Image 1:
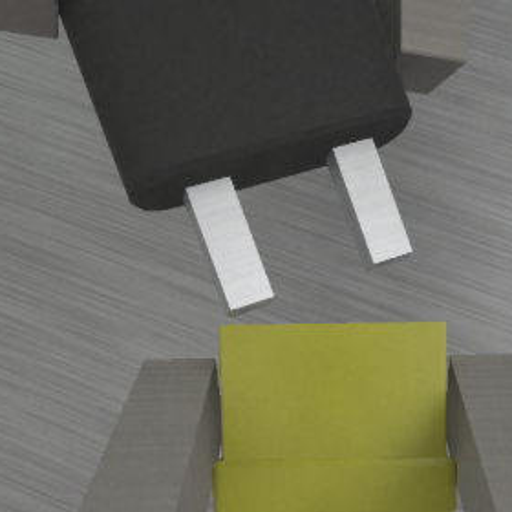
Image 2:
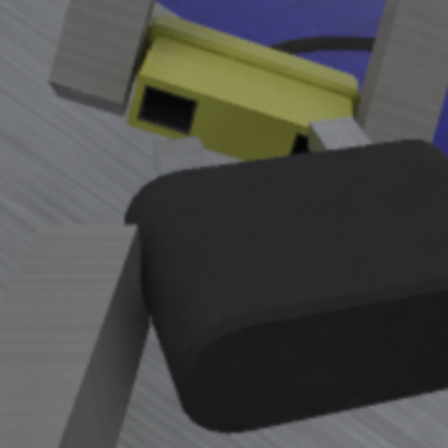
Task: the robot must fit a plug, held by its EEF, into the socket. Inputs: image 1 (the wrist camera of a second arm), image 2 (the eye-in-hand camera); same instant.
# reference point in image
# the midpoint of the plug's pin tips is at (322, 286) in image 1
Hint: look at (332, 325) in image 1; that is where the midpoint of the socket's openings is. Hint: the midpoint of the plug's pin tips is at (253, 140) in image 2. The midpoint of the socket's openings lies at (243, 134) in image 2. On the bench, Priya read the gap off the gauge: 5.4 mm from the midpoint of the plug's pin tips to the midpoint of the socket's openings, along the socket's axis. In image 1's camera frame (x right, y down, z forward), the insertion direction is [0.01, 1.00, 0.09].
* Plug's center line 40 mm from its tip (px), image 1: (223, 14)
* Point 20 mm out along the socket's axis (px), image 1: (330, 183)
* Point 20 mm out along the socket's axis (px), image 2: (235, 190)
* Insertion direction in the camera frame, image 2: [-0.04, -0.53, 0.85]
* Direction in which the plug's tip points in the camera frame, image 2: [-0.34, -0.60, 0.72]
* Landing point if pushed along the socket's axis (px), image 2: (254, 126)
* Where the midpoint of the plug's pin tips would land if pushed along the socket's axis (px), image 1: (322, 324)
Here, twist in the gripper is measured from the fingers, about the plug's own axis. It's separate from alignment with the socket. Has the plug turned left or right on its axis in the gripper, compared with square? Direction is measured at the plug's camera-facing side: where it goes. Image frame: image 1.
Left
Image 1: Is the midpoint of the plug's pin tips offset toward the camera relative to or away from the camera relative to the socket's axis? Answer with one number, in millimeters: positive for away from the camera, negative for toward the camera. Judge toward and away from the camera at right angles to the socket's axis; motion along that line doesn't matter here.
-1.6
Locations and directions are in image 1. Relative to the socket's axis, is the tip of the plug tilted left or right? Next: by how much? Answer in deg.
Right, 19°
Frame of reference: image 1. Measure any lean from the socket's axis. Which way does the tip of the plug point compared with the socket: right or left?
Right
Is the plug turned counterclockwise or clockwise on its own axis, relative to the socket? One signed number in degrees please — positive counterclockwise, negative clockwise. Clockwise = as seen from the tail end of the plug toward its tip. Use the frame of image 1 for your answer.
+18
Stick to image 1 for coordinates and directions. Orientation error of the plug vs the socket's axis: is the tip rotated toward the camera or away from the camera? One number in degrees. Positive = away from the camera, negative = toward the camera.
-1
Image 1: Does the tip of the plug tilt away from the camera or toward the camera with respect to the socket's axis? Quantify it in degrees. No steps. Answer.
Toward, 1°
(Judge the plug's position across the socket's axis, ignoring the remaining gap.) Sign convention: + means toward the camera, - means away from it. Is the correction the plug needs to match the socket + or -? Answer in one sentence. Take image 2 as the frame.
The correction is -.
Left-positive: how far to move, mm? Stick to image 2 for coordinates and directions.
1.6 mm
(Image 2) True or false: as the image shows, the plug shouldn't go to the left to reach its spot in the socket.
False
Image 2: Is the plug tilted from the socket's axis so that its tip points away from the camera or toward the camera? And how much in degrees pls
Toward, 5°
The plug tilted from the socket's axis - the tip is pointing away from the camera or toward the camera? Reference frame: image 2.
Toward
